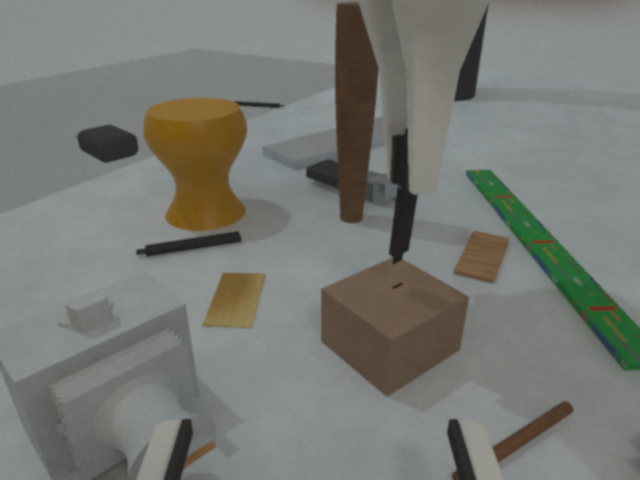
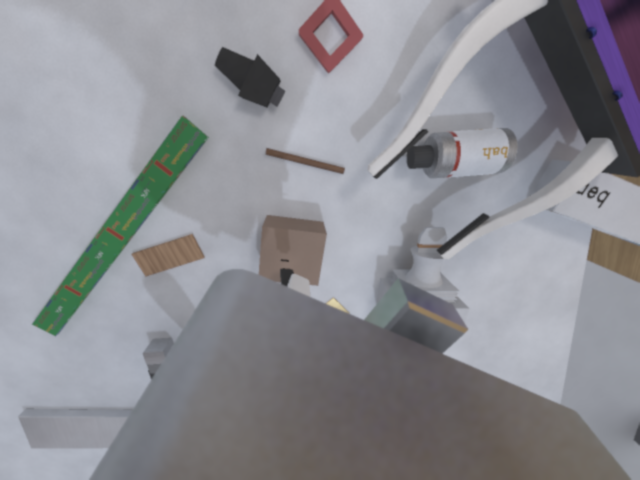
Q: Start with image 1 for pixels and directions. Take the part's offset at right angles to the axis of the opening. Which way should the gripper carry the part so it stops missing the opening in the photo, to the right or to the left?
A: It should carry it to the right.
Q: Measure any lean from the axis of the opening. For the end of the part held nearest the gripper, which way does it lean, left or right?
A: right
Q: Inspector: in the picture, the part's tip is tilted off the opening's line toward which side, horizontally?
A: Left
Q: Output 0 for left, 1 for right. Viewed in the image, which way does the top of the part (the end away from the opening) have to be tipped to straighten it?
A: 0
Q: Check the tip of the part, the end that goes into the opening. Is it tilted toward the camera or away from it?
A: Away from it
